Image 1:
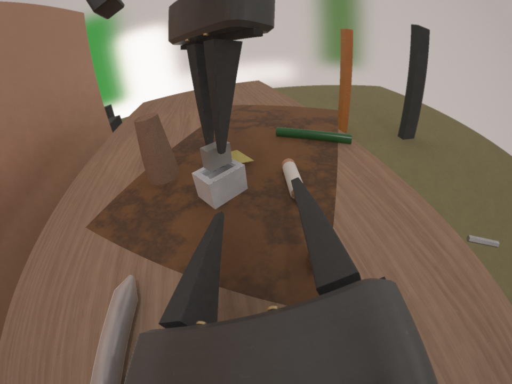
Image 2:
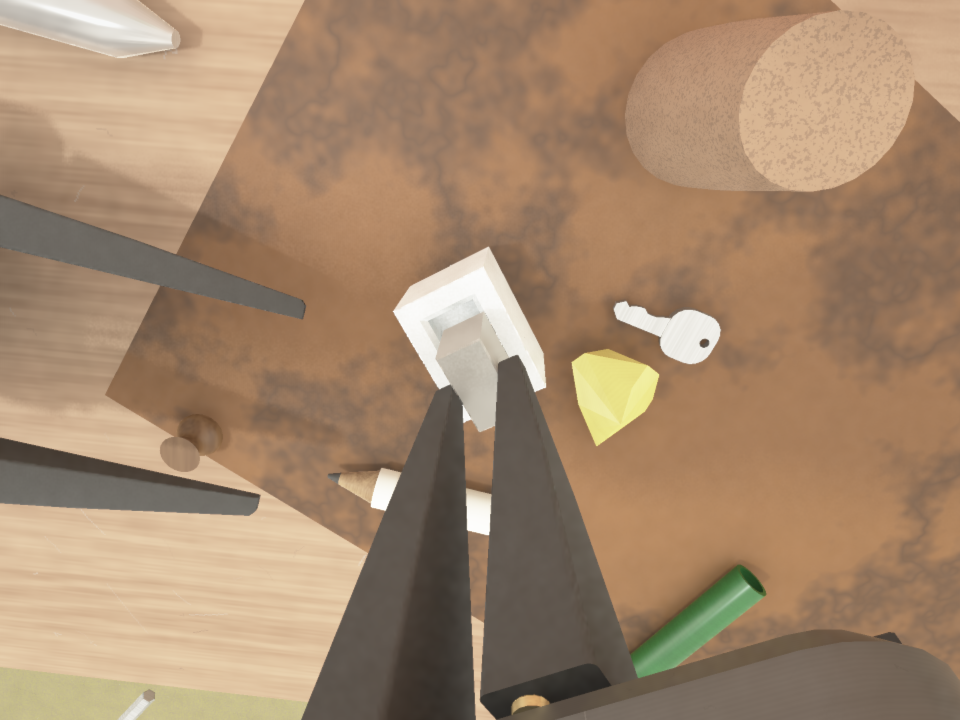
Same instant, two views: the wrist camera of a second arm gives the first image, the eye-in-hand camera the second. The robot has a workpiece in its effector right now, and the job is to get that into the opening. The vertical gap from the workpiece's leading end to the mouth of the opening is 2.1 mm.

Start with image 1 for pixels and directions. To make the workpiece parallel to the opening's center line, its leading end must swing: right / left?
right
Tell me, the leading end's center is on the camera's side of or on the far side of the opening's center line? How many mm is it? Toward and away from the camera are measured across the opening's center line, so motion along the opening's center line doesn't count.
far side, 4.7 mm
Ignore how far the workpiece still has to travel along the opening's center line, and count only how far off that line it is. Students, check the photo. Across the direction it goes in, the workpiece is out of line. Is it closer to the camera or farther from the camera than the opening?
Farther
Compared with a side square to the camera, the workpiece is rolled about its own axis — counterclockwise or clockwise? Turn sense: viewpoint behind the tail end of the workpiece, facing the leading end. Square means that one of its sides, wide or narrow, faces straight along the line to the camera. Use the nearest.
counterclockwise
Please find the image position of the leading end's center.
(217,164)
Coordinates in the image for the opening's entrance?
(217,168)
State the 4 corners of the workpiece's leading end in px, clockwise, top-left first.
(204,167), (223,158), (231,162), (211,172)
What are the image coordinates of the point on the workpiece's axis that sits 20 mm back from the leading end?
(215,149)
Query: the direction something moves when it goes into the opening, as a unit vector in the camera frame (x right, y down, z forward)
[0.08, 0.79, 0.61]
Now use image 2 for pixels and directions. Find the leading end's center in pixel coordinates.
(483,355)
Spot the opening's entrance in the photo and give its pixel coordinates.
(470,350)
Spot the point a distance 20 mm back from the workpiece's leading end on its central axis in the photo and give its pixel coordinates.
(480,380)
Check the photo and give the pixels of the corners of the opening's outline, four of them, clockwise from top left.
(426,322), (472,300), (513,377), (469,396)
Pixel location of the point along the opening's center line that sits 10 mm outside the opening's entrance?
(468,360)
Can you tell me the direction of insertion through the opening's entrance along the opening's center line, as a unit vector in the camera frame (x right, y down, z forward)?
[0.07, -0.38, 0.92]
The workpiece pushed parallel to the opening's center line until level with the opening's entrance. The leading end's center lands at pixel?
(483,353)
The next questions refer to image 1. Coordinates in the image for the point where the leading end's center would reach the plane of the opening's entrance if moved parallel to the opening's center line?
(218,166)
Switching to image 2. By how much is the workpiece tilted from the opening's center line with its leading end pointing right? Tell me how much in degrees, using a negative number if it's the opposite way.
-1
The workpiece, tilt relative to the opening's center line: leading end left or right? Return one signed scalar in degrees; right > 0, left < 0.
-1
